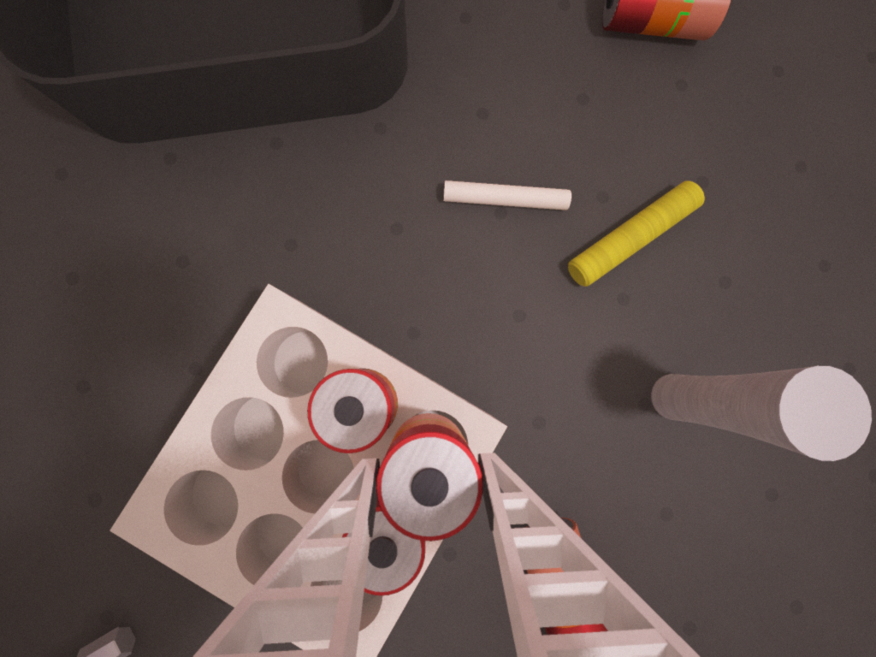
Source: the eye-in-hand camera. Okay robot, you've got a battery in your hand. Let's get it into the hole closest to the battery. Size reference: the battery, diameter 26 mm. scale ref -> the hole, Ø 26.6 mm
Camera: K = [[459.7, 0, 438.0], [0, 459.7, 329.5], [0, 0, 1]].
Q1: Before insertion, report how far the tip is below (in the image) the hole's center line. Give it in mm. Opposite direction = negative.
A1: -0.1
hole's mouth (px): (432, 446)
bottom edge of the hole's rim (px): (432, 482)
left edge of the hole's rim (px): (397, 446)
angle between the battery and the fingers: 23°
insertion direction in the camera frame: [-0.03, 0.09, 1.00]
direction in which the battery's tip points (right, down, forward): [-0.03, 0.09, 1.00]
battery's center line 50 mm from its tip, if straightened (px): (429, 486)
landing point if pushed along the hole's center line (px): (428, 446)
